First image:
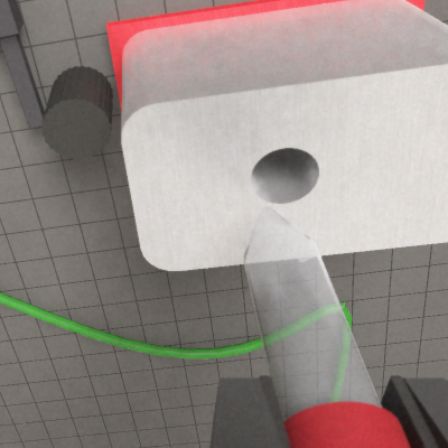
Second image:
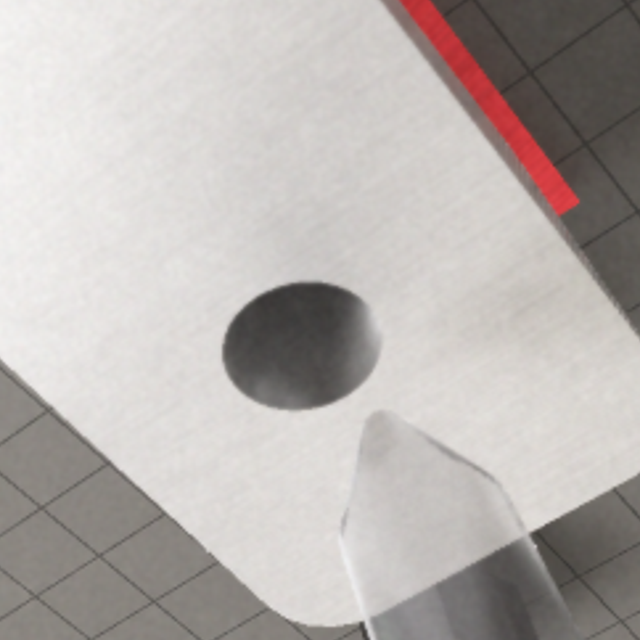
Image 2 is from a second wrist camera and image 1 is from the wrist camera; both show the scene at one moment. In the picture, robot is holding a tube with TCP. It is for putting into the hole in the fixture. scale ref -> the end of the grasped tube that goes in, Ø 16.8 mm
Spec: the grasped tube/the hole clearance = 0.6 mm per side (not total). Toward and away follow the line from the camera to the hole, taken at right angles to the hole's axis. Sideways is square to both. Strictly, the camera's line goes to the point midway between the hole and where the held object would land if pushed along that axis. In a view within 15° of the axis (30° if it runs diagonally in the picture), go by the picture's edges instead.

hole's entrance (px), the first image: (284, 176)
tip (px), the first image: (266, 212)
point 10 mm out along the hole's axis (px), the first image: (295, 199)
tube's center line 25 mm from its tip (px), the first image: (291, 291)
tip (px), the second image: (382, 424)
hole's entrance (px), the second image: (301, 348)
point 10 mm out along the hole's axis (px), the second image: (317, 405)
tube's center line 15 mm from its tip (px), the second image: (424, 525)
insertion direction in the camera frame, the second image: [0.00, -0.48, 0.87]
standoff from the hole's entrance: 9.4 mm
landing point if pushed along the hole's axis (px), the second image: (363, 370)
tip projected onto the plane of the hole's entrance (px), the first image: (258, 190)

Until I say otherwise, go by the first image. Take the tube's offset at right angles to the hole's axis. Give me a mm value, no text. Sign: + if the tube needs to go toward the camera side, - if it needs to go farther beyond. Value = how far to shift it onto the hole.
1.3

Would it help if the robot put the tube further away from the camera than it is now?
No

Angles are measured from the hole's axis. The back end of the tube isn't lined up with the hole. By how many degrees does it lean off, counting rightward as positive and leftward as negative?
-2.2°

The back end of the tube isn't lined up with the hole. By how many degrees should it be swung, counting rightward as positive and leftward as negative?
+2.2°

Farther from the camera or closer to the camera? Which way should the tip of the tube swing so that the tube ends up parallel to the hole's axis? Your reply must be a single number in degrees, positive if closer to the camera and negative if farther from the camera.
-1.8

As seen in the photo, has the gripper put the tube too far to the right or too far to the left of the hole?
It has put it too far to the left.

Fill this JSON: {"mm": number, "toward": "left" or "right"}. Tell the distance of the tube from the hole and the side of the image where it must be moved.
{"mm": 7.9, "toward": "right"}

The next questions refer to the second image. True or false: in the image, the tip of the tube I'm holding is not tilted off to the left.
False

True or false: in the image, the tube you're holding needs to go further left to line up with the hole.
True

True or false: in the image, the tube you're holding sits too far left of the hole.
False
